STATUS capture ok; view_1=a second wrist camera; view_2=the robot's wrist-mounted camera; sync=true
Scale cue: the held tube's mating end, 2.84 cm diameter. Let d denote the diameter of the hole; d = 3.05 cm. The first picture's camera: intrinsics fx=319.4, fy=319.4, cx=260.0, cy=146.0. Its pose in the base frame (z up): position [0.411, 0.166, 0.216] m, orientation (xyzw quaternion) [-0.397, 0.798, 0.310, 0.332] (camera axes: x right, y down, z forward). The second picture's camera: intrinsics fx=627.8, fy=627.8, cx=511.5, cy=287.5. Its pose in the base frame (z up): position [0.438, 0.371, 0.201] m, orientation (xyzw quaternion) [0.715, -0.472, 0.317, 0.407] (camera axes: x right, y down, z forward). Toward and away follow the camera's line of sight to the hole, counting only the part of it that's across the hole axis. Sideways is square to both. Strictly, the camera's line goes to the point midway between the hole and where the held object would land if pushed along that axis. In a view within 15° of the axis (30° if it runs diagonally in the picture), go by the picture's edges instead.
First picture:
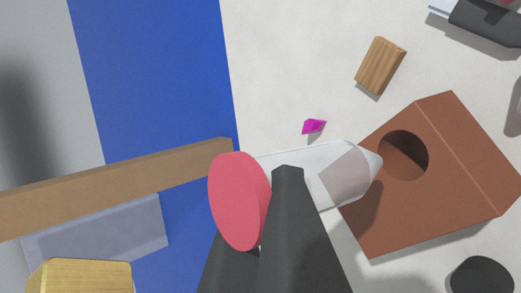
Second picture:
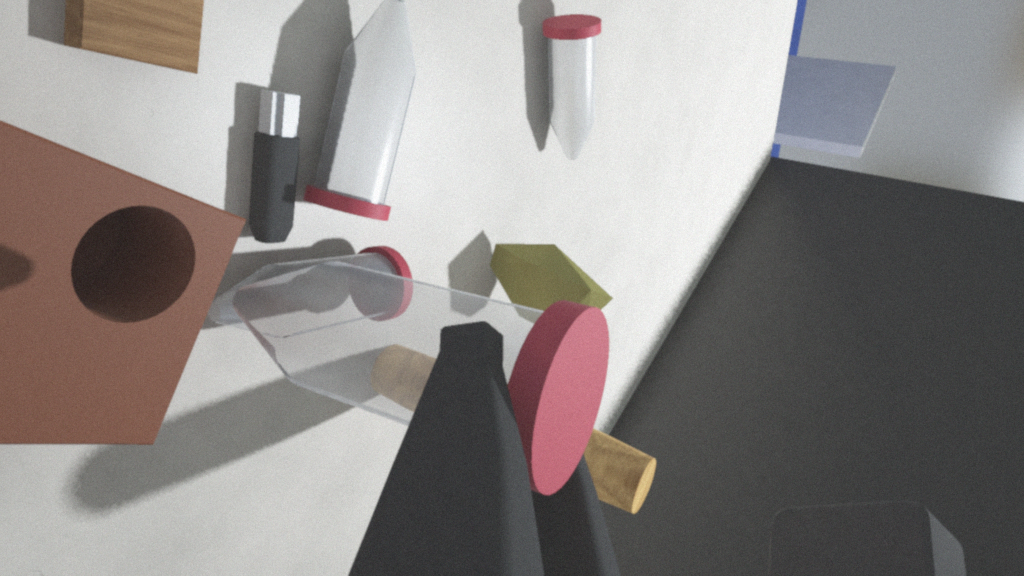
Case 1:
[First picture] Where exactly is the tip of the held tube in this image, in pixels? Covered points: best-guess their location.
(376, 161)

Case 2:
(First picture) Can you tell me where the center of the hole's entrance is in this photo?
(401, 155)

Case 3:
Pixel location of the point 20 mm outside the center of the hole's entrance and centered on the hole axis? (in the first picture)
(382, 165)

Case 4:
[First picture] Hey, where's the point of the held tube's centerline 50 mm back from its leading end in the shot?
(304, 181)

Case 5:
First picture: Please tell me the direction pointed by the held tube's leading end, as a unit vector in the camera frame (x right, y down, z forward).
[0.80, -0.14, 0.58]

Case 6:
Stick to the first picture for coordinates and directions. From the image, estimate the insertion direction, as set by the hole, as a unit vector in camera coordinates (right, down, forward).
[0.78, -0.23, 0.59]

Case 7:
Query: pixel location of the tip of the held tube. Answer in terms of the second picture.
(245, 300)

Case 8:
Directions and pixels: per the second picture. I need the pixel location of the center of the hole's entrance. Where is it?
(138, 265)

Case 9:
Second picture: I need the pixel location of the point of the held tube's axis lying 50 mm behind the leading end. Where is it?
(416, 352)

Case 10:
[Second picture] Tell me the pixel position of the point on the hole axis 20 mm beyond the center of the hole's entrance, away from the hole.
(185, 287)

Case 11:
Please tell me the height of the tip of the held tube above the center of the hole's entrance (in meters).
0.0320 m

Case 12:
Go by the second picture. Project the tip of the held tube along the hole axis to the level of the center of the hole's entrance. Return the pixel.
(166, 264)

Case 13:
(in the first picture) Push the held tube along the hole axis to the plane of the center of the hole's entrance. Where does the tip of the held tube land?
(408, 146)

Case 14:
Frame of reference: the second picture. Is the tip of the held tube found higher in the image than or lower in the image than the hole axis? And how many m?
Higher, 0.0032 m

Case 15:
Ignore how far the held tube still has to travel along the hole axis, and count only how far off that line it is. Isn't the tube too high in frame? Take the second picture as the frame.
Yes

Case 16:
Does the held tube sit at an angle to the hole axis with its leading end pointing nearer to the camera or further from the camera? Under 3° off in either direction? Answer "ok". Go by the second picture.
ok

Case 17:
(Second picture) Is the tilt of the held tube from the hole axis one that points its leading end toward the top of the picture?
No

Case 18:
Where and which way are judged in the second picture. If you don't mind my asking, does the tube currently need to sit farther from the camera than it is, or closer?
closer

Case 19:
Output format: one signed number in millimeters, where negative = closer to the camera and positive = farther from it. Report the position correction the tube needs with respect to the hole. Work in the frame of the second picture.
-6.6
